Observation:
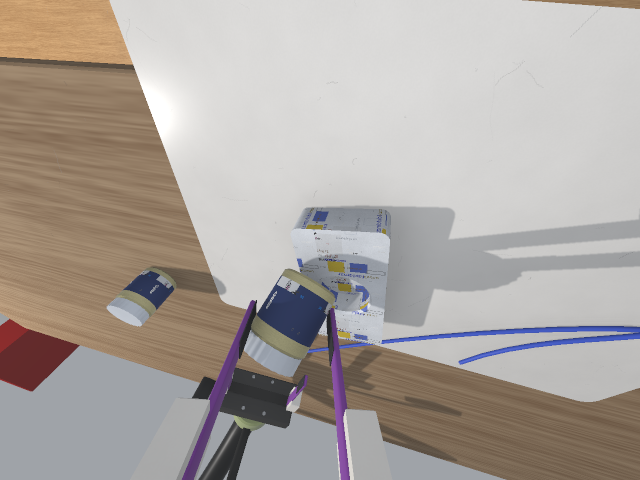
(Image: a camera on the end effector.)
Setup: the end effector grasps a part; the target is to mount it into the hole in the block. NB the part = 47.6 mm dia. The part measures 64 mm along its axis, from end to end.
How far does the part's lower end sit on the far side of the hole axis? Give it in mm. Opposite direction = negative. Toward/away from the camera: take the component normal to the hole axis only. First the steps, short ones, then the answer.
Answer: Leading end at (311, 282), hole at (341, 296)
Gap along the axis ≈ 12.8 mm
Pushed straight in, it lands at (315, 271)
Its miss has a component of 17.4 px nearer to the camera
Scale that way ≈ 0.69 px/mm
Offset = 17.4 / 0.69 = 25.2 mm
Answer: -25.2

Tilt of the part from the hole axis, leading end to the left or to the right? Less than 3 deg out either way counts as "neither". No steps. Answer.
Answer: right

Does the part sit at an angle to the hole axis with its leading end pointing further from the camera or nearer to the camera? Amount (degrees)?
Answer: nearer, 29 deg
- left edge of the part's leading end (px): (288, 269)
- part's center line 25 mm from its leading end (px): (294, 310)
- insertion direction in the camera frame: [0.24, -0.64, 0.73]
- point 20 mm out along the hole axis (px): (336, 315)
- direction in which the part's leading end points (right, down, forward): [0.50, -0.82, 0.29]
